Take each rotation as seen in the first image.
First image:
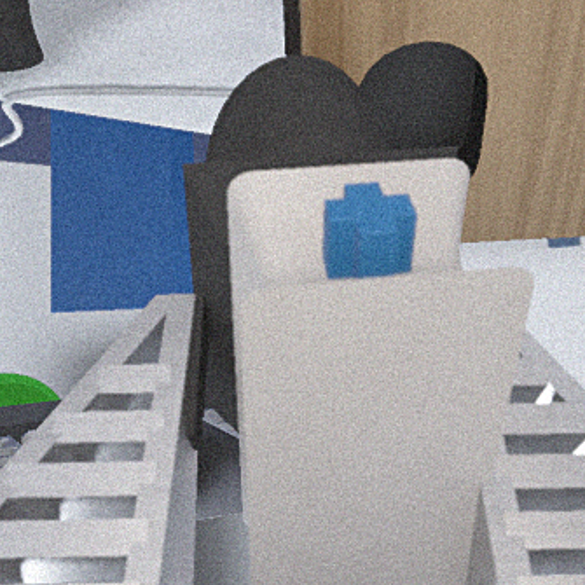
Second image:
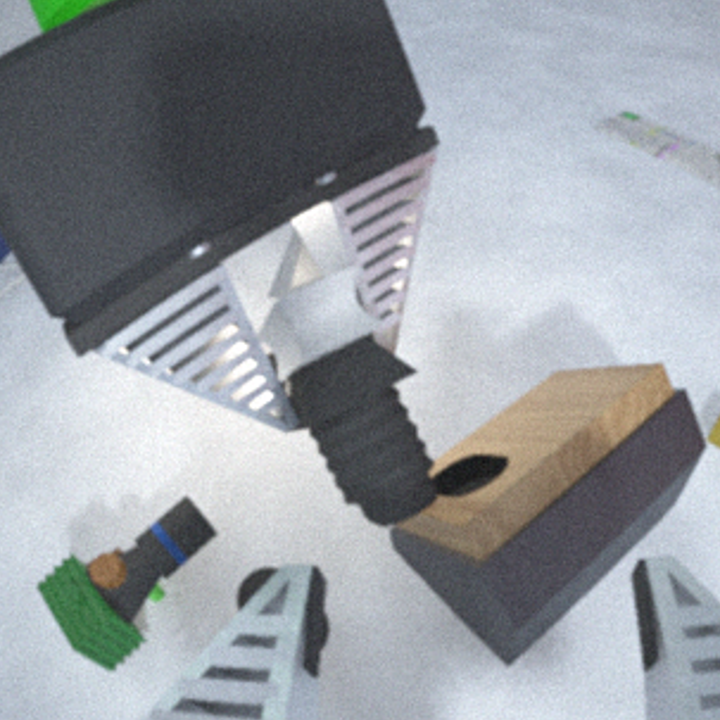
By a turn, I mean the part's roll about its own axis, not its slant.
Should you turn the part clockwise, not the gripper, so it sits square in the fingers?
No

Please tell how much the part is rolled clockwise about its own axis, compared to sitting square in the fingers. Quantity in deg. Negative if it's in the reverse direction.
2.4

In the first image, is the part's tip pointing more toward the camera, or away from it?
Away
